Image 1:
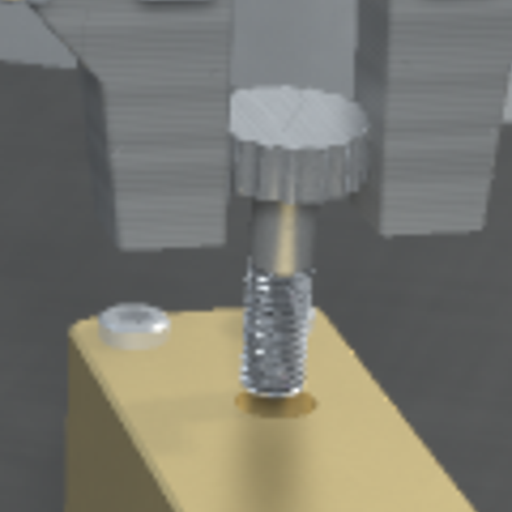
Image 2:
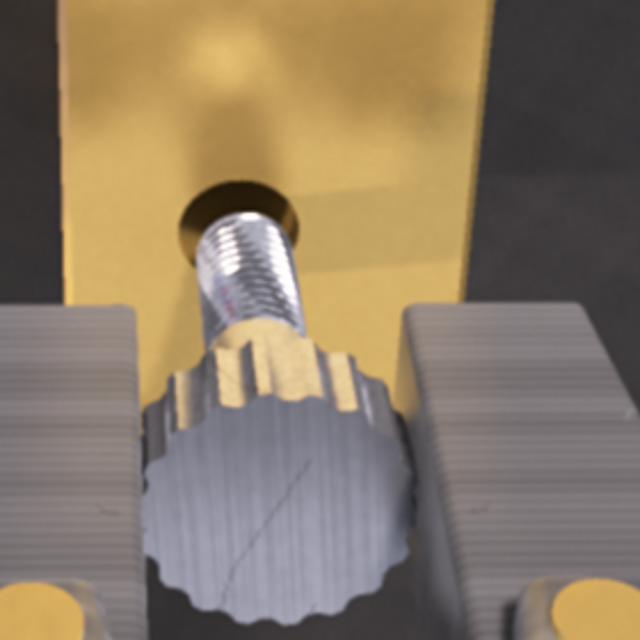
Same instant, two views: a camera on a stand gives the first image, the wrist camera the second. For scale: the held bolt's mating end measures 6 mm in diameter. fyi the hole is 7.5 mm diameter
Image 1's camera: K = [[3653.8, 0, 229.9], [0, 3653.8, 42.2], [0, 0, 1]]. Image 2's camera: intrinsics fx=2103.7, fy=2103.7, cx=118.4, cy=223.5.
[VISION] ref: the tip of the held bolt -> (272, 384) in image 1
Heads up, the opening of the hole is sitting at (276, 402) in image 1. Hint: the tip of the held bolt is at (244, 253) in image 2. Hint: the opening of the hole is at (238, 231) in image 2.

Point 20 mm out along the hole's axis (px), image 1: (284, 195)
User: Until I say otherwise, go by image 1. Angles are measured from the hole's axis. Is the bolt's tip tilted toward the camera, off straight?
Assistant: No.
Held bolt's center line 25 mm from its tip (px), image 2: (276, 496)
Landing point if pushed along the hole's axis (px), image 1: (271, 400)
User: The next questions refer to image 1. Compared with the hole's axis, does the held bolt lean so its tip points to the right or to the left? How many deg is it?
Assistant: Left, 1°
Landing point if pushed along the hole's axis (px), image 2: (242, 239)
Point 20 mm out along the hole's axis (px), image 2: (262, 434)
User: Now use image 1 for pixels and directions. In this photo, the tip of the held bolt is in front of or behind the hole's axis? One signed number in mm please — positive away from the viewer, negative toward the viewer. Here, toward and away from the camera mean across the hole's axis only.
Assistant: 0.5
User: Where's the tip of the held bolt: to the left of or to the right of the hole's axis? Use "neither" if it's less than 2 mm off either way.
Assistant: neither
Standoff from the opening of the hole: 1.5 mm
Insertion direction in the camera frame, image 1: [-0.04, 0.95, 0.30]
